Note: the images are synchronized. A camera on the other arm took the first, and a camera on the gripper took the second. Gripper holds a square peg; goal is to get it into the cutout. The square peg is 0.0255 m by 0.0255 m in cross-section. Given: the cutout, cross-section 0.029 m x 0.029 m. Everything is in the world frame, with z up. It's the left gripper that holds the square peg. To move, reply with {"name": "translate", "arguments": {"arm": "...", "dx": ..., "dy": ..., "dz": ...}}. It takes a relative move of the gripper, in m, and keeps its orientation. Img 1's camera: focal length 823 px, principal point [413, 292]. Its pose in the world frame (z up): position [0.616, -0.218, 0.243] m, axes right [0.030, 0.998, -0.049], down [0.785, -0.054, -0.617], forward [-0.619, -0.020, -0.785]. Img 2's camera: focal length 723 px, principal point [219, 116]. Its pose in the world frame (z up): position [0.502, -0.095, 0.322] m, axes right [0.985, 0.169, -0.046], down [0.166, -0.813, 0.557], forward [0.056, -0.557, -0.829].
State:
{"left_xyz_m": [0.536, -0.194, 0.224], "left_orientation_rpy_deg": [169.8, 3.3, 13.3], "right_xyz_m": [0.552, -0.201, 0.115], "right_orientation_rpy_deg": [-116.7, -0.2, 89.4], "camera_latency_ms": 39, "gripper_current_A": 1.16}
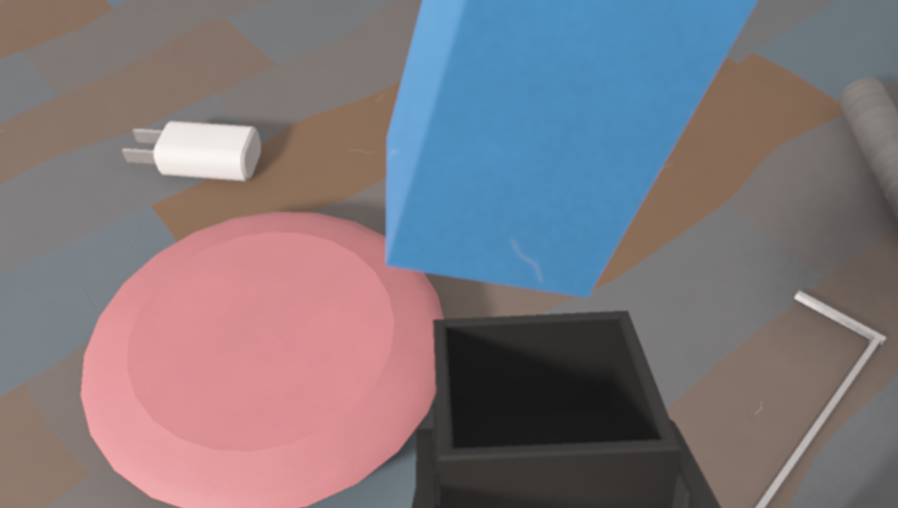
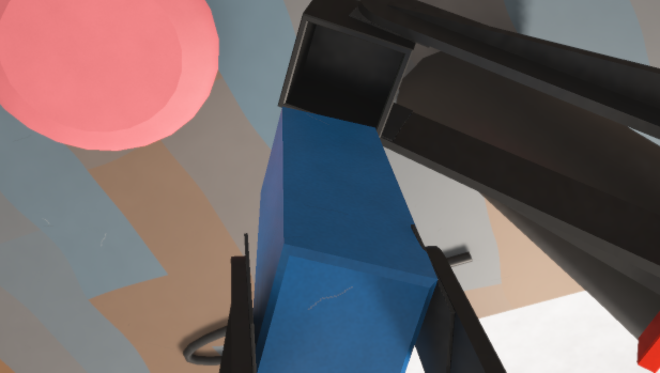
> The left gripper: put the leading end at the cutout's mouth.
{"name": "translate", "arguments": {"arm": "left", "dx": 0.007, "dy": 0.010, "dz": -0.028}}

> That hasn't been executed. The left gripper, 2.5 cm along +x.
{"name": "translate", "arguments": {"arm": "left", "dx": 0.025, "dy": 0.000, "dz": 0.000}}
